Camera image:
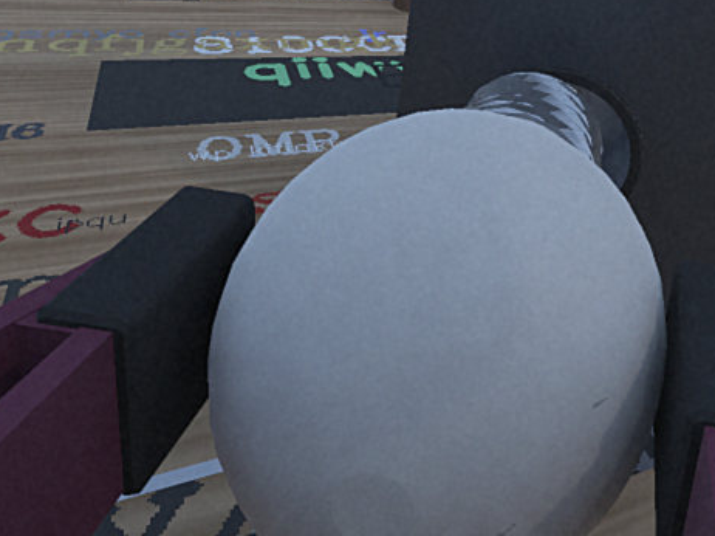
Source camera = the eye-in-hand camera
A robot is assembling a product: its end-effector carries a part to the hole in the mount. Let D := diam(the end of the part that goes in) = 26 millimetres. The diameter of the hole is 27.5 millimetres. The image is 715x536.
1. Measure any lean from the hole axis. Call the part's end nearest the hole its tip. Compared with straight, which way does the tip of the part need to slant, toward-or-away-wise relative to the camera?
Toward the camera
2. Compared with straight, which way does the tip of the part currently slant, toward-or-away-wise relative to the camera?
Away from the camera
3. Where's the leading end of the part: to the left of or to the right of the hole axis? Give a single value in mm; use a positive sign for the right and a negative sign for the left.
-4.8
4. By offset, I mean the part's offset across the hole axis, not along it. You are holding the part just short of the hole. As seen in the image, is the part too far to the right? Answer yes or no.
No
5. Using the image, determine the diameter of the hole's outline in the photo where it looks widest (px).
151
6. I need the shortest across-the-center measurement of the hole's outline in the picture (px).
138
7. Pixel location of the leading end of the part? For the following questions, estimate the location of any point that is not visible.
(529, 140)
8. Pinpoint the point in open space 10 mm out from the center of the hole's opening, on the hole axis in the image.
(547, 179)
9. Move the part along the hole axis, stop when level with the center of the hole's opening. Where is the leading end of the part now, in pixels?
(533, 131)
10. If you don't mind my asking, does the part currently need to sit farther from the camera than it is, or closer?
farther
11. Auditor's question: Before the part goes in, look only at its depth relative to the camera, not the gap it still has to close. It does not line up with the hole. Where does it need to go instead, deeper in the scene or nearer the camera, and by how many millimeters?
Deeper in the scene, 2.9 mm
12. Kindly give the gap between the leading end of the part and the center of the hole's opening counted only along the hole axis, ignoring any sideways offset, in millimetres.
3.8
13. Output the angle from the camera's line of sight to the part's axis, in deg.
22
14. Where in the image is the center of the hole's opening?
(554, 153)
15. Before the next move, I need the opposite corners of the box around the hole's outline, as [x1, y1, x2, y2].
[479, 81, 630, 221]
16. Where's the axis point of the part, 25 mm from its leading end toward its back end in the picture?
(503, 202)
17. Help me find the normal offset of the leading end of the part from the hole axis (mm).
5.6
